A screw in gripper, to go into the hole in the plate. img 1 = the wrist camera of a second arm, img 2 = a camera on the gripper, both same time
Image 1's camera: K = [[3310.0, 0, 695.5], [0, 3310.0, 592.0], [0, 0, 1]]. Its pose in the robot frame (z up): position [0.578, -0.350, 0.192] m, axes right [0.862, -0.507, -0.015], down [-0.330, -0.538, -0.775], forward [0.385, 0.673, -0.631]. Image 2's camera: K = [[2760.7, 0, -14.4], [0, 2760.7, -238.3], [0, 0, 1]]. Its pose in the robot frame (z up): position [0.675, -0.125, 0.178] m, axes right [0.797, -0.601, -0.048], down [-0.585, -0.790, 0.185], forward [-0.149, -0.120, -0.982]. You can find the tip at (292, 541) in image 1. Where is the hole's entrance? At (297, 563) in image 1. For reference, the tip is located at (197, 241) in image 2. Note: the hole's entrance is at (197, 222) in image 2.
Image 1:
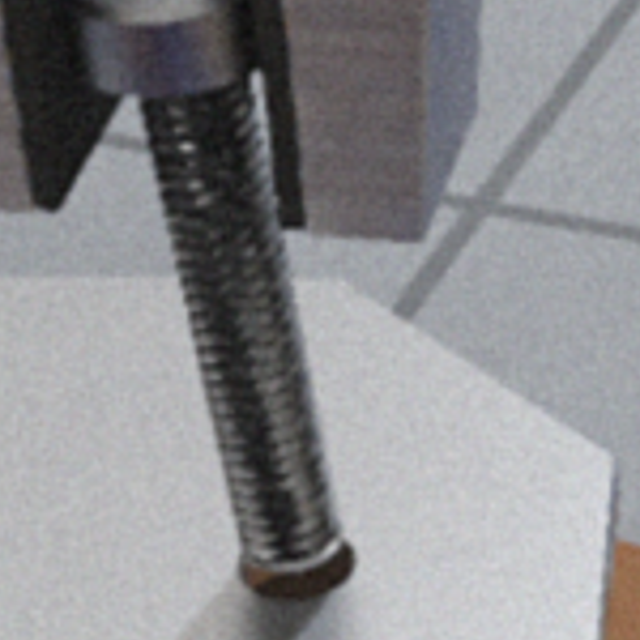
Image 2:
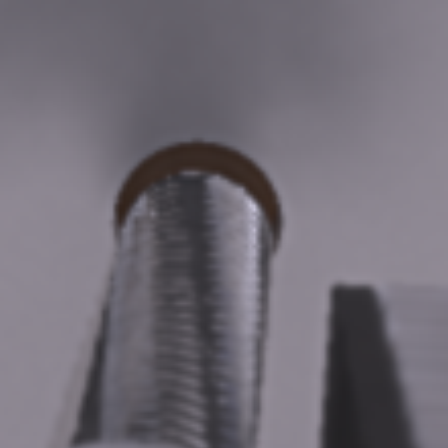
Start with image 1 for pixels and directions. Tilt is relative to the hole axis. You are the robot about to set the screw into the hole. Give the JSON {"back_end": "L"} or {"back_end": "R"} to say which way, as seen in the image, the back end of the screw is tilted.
{"back_end": "L"}
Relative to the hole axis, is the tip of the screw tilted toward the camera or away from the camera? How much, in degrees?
Toward, 2 degrees
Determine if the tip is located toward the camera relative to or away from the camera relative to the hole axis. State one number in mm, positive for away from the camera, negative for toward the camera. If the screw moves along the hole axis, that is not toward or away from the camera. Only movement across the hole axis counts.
-0.2
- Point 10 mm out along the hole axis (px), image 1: (284, 455)
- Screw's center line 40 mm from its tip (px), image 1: (189, 66)
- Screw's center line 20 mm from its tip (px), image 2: (172, 395)
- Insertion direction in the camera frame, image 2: [0.05, -0.19, 0.98]
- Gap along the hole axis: 2.2 mm
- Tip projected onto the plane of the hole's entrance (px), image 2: (195, 226)
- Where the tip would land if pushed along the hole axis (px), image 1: (295, 565)
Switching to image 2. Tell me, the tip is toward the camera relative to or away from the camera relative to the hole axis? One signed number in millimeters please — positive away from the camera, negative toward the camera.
0.2
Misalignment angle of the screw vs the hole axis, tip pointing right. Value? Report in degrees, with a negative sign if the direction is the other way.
5
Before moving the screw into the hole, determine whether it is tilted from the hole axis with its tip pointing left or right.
Right
